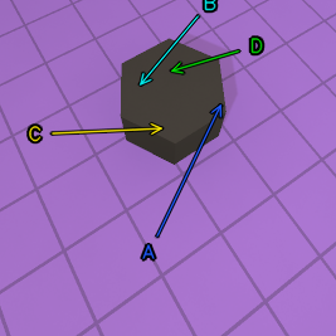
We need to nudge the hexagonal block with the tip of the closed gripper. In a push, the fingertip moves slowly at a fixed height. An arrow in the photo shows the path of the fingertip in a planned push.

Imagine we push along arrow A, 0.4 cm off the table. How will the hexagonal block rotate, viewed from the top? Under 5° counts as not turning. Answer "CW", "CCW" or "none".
CCW
